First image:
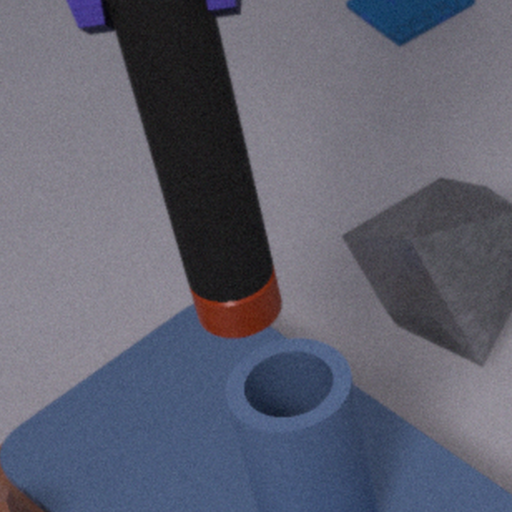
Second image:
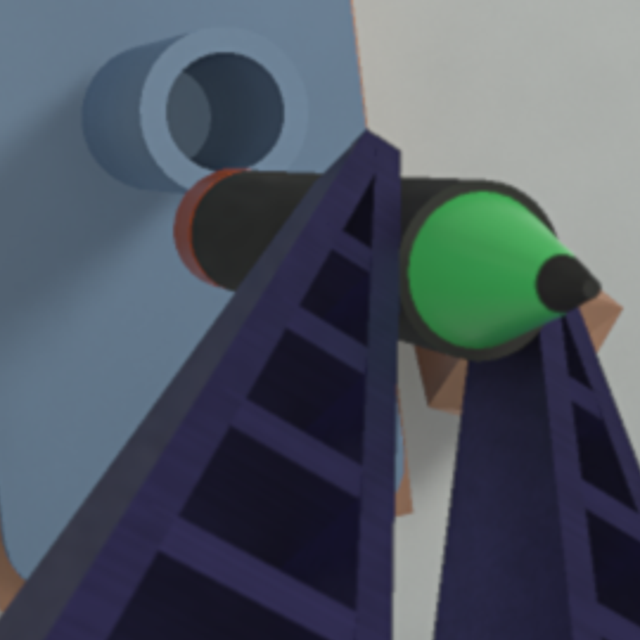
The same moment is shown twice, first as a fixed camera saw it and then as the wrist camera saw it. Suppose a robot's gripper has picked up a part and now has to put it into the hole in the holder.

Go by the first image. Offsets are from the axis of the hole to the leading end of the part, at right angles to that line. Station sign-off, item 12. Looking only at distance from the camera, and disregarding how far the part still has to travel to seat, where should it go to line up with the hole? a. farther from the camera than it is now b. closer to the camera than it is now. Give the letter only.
b

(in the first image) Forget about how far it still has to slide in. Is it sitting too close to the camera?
No

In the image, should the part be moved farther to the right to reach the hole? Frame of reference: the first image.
Yes

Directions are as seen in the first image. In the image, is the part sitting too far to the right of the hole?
No

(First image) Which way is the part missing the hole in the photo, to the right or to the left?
It's missing it to the left.
